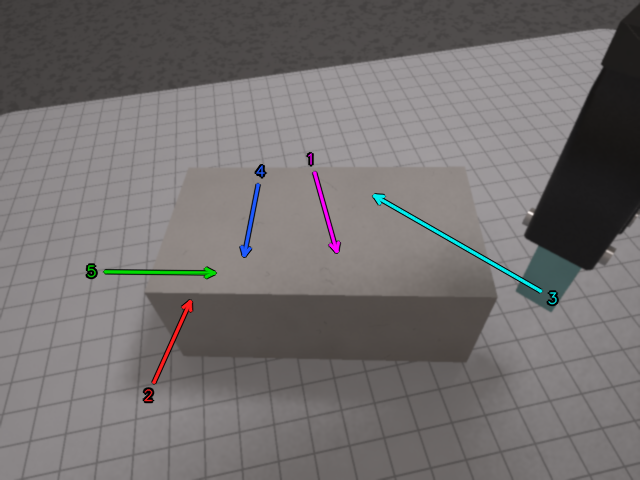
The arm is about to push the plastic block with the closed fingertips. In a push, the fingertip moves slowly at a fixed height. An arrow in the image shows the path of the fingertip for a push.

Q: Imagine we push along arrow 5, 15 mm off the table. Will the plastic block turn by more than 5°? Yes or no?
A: No
